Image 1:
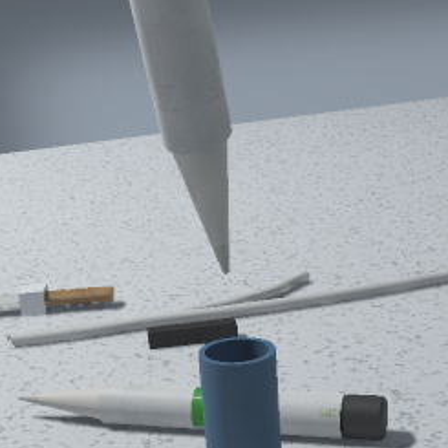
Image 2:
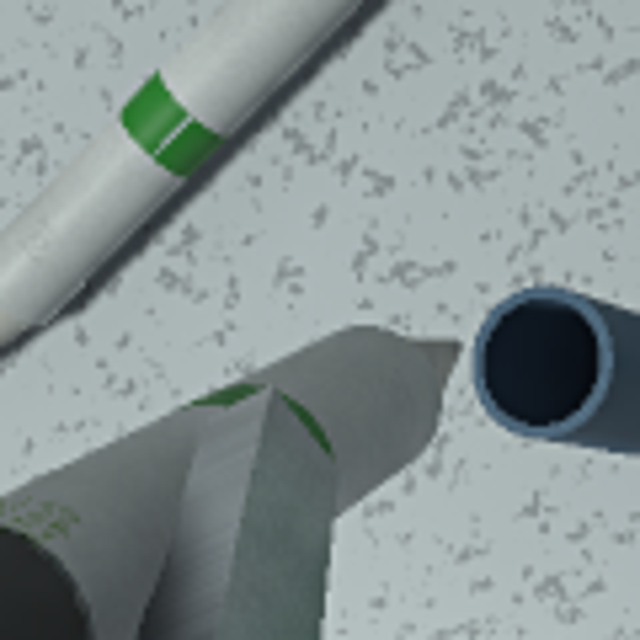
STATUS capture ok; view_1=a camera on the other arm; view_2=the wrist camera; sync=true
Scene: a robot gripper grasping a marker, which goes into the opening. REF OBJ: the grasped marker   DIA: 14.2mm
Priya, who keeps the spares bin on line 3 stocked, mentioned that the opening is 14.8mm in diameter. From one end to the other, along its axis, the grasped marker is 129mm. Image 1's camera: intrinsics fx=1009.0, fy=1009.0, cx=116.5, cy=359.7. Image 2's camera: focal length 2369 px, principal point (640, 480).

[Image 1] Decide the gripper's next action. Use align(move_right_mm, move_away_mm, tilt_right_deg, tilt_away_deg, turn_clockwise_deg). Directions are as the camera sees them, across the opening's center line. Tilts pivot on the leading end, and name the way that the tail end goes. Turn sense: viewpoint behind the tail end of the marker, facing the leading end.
align(1.1, -1.7, 6, 17, 0)
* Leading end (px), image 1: (226, 272)
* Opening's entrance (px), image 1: (236, 350)
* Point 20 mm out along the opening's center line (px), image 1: (230, 265)
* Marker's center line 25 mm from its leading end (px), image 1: (205, 173)
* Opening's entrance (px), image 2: (541, 362)
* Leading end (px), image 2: (456, 346)
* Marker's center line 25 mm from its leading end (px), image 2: (393, 384)
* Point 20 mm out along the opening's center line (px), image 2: (466, 343)
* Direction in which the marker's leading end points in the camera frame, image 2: [0.17, -0.21, 0.96]
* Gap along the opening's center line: 18.1 mm
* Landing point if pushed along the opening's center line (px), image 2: (524, 362)
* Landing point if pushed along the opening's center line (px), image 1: (231, 348)
